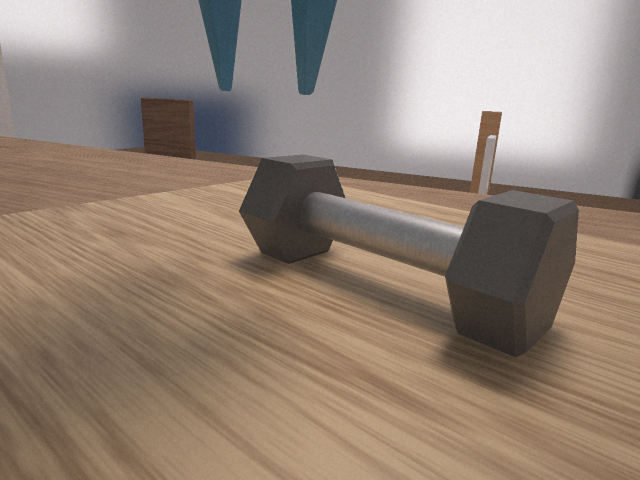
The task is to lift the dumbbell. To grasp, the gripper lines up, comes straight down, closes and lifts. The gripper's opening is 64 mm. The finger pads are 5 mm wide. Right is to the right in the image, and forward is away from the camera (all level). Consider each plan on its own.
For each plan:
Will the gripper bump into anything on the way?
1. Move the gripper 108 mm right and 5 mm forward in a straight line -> No.
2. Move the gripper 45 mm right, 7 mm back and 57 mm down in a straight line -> Yes.
